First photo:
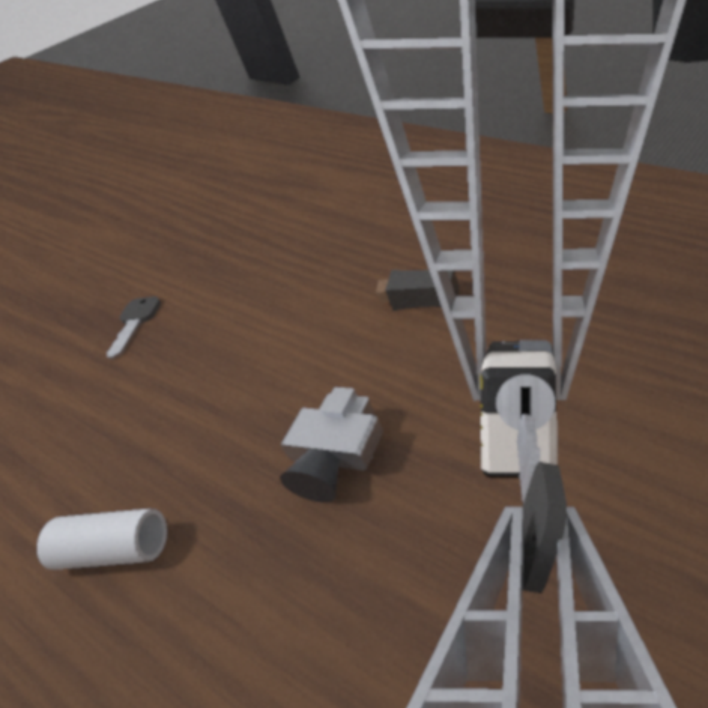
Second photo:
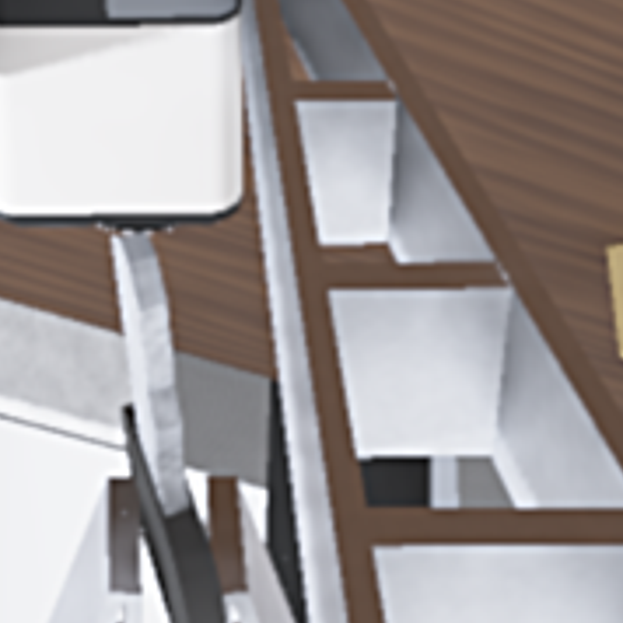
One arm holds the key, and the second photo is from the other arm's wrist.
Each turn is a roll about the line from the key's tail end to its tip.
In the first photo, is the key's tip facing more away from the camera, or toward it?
Away

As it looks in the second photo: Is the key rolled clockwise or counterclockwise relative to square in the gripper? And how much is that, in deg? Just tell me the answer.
16.1° counterclockwise

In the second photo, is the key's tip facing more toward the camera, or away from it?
Toward

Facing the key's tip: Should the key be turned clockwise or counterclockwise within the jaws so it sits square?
Clockwise
